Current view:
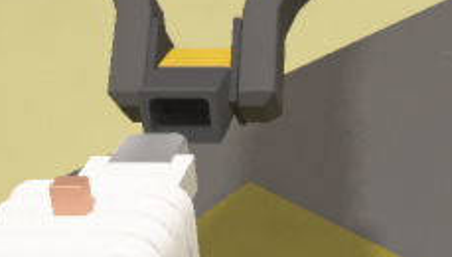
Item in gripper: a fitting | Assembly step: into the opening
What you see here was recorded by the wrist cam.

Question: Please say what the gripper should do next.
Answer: It's lined up and straight, so push it straight in.
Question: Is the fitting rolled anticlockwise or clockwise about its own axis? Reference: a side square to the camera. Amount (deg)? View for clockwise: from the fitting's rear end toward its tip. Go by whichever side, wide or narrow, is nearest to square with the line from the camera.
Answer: 35° anticlockwise
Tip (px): x=164, y=142
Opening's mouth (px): x=180, y=117
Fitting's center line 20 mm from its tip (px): x=127, y=201
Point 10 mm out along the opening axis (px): x=165, y=140
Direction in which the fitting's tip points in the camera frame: [0.01, -0.40, 0.92]
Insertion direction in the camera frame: [0.01, -0.40, 0.92]
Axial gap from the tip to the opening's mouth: 11.0 mm
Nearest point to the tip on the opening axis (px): x=164, y=142
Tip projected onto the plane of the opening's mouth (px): x=180, y=117
